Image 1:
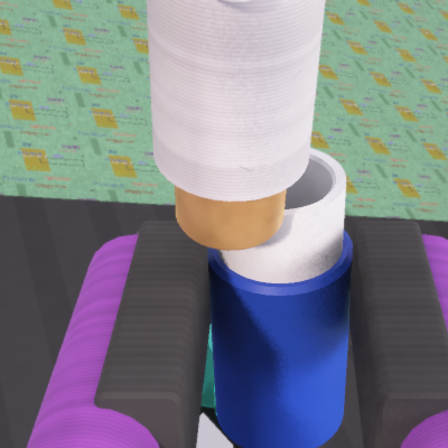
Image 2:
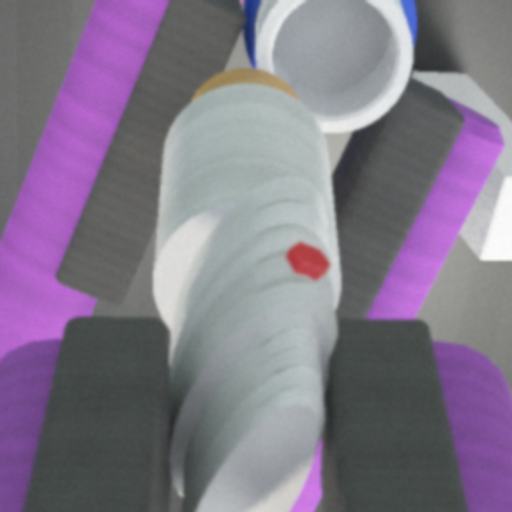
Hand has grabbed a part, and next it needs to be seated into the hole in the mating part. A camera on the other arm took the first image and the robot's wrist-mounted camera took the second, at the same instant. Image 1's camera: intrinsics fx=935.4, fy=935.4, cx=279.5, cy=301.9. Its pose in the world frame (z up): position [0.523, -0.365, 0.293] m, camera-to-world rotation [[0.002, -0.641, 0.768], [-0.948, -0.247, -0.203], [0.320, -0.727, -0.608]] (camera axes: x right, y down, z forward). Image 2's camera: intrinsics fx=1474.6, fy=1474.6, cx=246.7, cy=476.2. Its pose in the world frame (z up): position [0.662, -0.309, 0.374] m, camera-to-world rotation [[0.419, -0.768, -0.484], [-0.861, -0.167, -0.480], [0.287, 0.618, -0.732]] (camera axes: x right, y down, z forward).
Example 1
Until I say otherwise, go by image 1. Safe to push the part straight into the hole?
Not yet. Tilt the part's rear end 3° to the left and 7° further from the camera, pivoting on its tip. Move the part 6.2 mm to the right and 9.8 mm further from the camera. Then guide it straight in.
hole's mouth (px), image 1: (279, 177)
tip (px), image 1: (229, 215)
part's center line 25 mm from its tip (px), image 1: (235, 23)
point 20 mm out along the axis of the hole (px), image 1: (279, 26)
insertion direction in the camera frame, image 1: [0.00, 0.77, 0.64]
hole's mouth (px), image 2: (334, 57)
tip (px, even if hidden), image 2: (245, 120)
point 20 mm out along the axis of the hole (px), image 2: (344, 117)
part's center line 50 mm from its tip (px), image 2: (248, 391)
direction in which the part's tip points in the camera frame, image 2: [-0.01, -0.64, 0.77]
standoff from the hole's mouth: 1.1 mm
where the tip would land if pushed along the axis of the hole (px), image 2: (245, 117)
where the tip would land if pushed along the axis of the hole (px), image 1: (230, 223)
